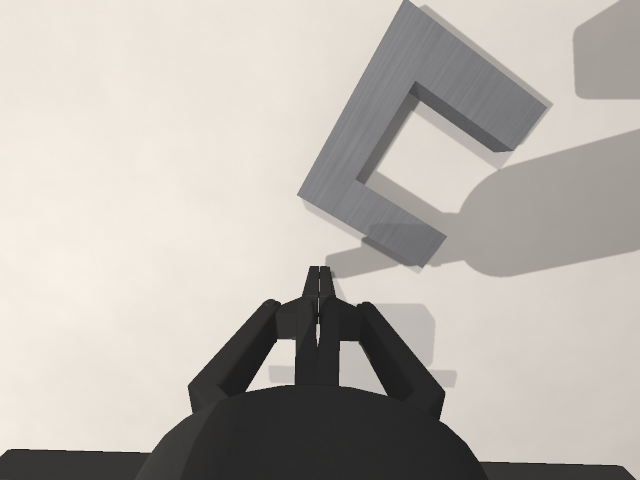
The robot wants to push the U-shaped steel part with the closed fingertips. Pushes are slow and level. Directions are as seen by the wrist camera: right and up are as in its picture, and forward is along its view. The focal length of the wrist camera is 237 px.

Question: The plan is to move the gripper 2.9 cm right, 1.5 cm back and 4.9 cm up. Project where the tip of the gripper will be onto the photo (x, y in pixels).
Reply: [371, 194]

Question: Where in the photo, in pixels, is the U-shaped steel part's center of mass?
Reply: [399, 147]

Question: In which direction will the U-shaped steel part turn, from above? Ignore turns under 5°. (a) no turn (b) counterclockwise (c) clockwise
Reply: a

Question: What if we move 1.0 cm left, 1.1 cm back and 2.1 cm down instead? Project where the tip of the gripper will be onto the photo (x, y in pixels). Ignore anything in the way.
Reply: [301, 317]

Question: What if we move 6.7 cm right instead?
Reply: [426, 277]
